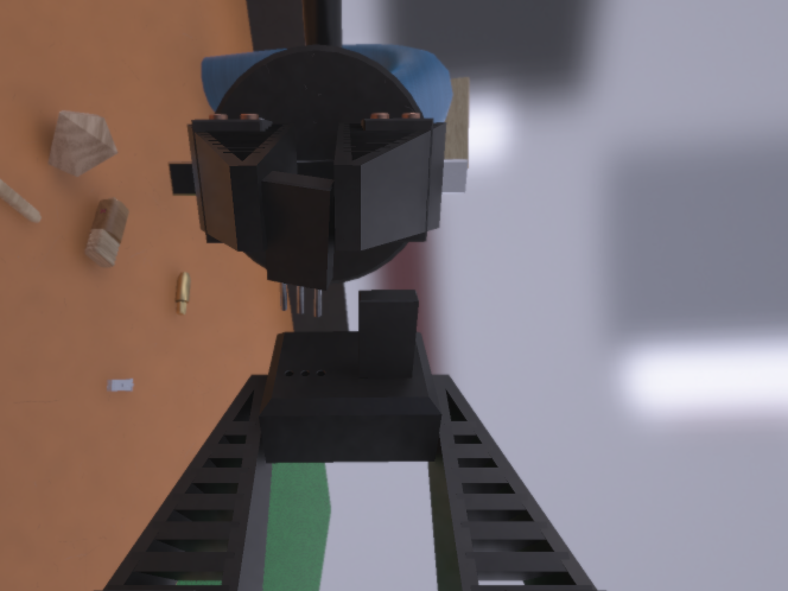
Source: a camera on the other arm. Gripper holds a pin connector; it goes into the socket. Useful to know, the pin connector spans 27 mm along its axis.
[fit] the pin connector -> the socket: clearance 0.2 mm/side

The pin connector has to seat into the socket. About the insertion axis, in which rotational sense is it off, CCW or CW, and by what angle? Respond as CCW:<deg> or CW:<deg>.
CW:13
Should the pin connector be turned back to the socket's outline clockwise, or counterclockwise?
counterclockwise
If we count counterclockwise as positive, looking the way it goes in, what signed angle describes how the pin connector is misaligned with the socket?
-13°
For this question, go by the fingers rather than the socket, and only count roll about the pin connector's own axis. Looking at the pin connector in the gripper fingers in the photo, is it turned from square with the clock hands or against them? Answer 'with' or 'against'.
with
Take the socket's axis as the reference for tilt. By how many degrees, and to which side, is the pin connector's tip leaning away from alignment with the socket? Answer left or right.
3 degrees, left
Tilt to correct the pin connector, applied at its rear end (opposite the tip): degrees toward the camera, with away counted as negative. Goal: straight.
-6°
